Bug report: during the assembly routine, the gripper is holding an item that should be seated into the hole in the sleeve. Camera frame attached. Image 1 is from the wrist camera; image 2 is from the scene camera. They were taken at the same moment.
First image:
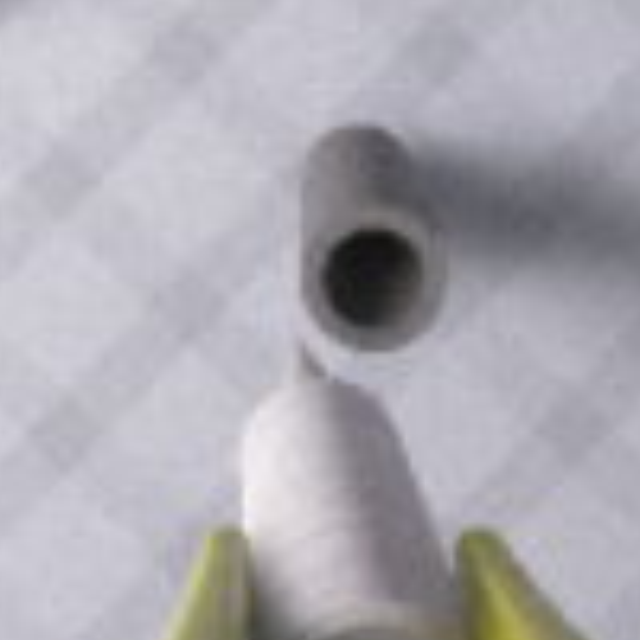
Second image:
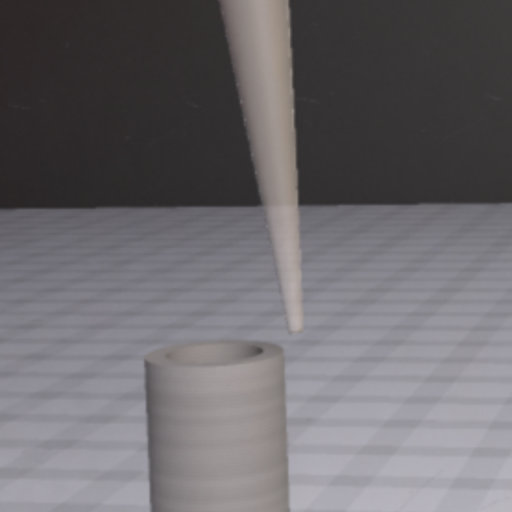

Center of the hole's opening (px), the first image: [373, 279]
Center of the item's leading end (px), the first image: [298, 345]
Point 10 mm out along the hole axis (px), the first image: [376, 300]
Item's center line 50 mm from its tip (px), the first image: [321, 458]
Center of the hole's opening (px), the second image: [214, 353]
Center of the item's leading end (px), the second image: [296, 331]
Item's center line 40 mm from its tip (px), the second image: [257, 25]
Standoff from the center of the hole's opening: 3.2 mm
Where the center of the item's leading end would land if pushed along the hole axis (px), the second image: [297, 356]
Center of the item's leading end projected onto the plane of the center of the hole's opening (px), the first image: [298, 337]
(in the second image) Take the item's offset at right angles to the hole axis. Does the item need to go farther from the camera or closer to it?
Farther from the camera, by 5.0 mm.
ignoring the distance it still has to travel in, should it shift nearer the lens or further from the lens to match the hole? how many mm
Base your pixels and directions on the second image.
further from the lens, 5.0 mm
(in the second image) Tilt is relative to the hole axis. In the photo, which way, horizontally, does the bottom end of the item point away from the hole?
Right
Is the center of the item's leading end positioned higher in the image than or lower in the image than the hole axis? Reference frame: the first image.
Lower
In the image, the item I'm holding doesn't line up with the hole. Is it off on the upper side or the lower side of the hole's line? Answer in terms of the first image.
lower
